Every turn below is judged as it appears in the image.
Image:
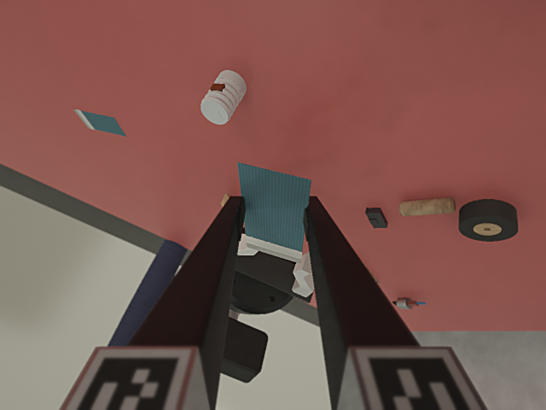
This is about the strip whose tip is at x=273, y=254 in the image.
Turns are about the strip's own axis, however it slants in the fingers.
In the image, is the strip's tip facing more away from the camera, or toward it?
Away

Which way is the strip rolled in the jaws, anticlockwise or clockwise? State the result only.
Clockwise

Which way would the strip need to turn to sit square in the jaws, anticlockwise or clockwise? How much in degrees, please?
19.9° anticlockwise
